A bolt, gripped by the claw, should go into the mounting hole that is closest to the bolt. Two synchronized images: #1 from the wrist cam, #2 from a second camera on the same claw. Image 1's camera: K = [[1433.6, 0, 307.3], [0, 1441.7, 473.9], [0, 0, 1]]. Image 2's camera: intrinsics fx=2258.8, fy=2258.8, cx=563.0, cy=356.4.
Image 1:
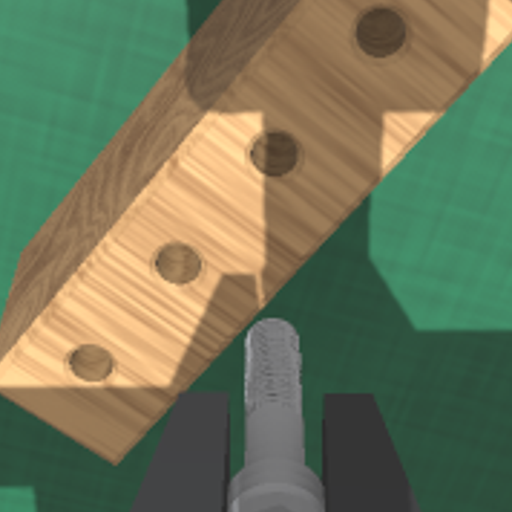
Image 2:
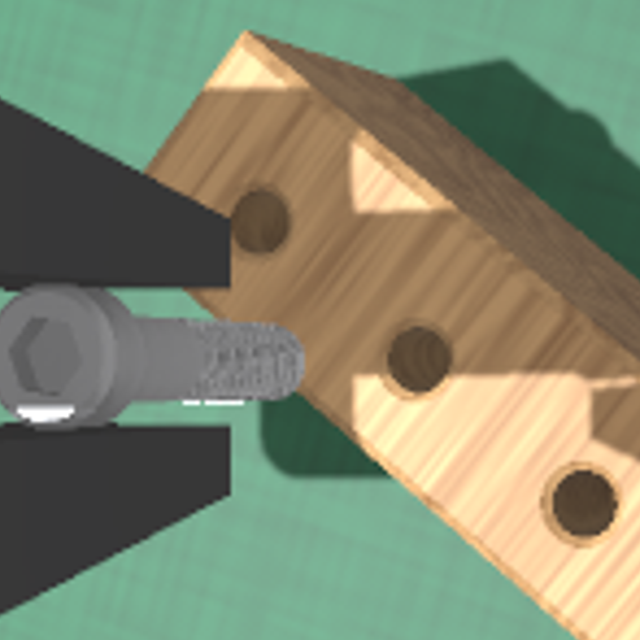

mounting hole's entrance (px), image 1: x=274, y=157
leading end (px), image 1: x=272, y=340
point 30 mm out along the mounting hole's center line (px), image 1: x=273, y=271
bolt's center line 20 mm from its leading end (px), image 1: x=274, y=445
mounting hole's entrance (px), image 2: x=415, y=360
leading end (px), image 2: x=272, y=362
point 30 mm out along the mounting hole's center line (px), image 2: x=283, y=360
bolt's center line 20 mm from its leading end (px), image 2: x=145, y=359
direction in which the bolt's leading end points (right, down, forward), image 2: [0.31, 0.01, 0.95]
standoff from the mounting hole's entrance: 39 mm
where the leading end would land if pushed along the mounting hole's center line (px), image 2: x=448, y=361
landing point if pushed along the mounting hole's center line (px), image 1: x=273, y=181
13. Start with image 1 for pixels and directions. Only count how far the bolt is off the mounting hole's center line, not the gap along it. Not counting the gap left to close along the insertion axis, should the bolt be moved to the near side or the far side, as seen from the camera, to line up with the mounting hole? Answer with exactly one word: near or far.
near
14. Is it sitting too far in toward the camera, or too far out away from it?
Too far out away from it
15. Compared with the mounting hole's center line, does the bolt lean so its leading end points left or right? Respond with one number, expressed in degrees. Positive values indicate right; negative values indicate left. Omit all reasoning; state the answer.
-1
